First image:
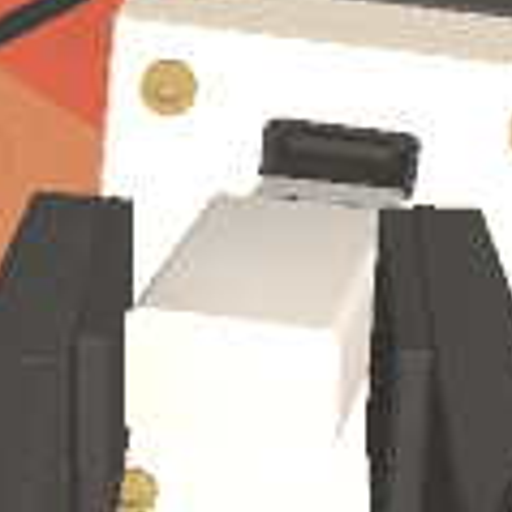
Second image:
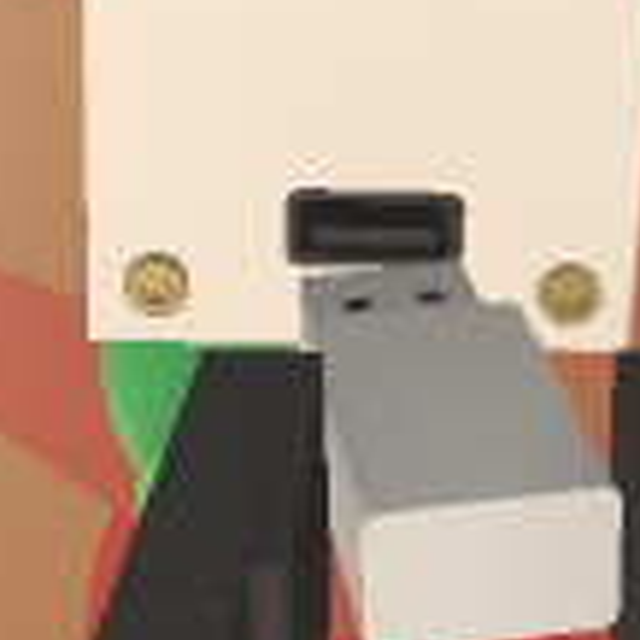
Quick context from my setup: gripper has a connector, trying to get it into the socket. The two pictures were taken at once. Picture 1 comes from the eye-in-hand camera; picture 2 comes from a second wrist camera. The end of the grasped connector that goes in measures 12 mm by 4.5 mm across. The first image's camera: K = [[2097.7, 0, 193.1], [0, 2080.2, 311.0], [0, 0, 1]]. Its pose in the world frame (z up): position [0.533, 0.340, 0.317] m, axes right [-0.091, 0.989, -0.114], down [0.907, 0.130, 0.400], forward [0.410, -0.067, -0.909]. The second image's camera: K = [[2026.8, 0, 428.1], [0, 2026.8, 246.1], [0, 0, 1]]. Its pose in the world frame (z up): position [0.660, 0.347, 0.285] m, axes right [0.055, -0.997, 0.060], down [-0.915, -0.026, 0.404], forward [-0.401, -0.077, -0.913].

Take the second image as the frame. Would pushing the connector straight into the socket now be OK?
No. Swing the connector's tail end 8 degrees to the left, pivoting on its tip. Turn it 4 degrees clockwise, as seen from its tail end. Then push it straight in.

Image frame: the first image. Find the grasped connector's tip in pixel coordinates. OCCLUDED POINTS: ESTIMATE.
[331, 206]

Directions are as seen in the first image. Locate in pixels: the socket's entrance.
[339, 159]

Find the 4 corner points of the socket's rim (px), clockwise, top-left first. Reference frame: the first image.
[273, 125], [411, 142], [404, 193], [268, 176]

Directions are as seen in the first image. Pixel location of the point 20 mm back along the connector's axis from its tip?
[281, 292]

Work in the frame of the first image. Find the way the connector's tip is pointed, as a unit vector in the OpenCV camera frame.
[0.25, -0.37, 0.89]

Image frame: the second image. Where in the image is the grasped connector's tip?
[381, 294]

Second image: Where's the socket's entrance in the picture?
[374, 229]

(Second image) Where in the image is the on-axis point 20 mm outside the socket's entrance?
[384, 343]

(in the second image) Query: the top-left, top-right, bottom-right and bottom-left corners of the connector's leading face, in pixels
[299, 274], [460, 259], [461, 314], [301, 330]

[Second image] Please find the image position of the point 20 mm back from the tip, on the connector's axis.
[434, 427]

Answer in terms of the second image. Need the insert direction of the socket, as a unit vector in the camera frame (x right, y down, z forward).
[-0.06, -0.40, 0.91]

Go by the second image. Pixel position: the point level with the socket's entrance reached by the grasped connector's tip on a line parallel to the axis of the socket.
[375, 229]

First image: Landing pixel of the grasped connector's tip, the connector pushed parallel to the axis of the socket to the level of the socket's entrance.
[338, 159]
